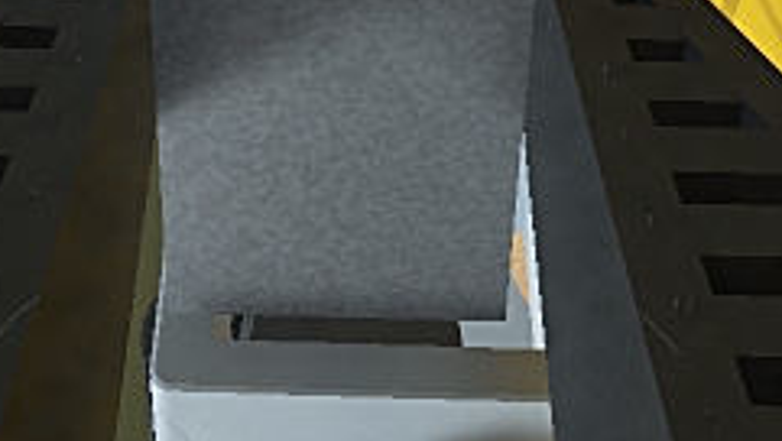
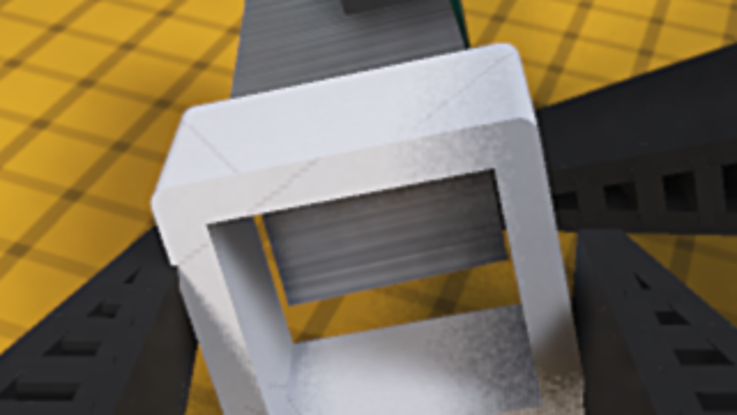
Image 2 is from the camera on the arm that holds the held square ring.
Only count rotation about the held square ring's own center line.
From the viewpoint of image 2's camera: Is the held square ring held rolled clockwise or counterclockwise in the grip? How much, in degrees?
13 degrees counterclockwise

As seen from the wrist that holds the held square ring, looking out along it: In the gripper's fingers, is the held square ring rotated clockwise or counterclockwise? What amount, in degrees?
13 degrees counterclockwise

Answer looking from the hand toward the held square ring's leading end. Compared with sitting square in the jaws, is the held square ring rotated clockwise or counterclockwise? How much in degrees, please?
13 degrees counterclockwise

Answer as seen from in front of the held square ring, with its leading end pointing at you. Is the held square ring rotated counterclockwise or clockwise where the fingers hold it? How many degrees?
13 degrees clockwise
